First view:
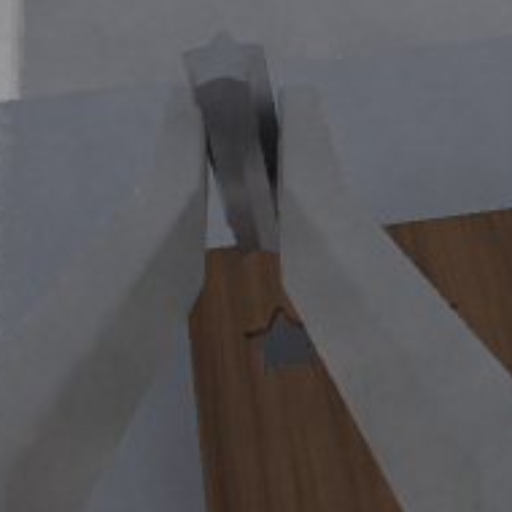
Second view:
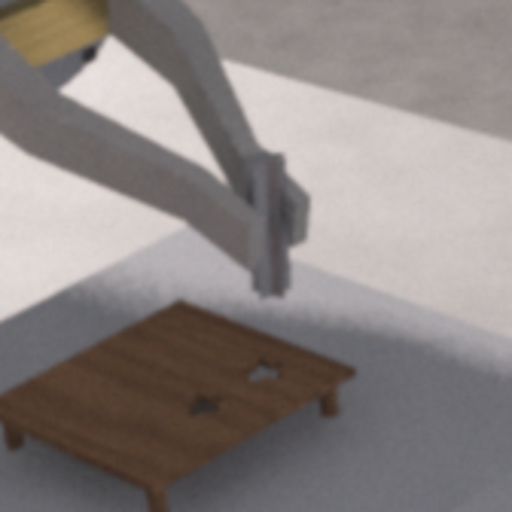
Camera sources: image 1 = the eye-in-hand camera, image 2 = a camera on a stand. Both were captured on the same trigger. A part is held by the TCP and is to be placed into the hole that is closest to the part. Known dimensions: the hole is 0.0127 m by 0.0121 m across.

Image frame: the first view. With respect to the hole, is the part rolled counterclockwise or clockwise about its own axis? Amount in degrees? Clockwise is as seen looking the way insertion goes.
7° clockwise
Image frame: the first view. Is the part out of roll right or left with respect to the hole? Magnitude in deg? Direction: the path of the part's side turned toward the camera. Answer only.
7° left
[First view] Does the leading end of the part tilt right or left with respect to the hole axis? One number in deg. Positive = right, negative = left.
4
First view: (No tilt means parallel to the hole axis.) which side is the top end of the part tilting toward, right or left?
left
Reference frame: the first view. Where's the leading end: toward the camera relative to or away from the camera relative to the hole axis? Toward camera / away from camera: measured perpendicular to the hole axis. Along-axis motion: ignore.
away
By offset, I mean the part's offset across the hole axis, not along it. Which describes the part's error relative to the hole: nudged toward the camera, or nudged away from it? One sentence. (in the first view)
It's nudged away from the camera.
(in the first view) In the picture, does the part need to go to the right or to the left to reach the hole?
It needs to go to the right.
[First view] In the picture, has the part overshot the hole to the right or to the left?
It has overshot to the left.
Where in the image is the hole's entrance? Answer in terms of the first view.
[284, 340]
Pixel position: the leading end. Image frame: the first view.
[261, 231]
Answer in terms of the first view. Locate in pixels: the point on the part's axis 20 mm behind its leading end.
[241, 144]
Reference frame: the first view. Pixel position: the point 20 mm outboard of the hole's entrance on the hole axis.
[279, 268]
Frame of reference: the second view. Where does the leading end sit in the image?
[271, 292]
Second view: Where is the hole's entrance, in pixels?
[262, 369]
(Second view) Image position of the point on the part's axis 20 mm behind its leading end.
[268, 219]
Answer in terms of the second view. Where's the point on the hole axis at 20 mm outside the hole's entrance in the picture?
[255, 301]
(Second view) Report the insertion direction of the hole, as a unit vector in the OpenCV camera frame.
[0.10, 0.87, 0.49]
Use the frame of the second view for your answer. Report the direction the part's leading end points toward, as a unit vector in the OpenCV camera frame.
[0.04, 0.90, 0.44]
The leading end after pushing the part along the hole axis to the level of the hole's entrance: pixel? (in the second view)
[280, 372]
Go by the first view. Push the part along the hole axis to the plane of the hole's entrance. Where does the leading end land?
[269, 316]
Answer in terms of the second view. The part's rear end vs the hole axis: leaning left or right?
right
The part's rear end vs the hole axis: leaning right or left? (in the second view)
right
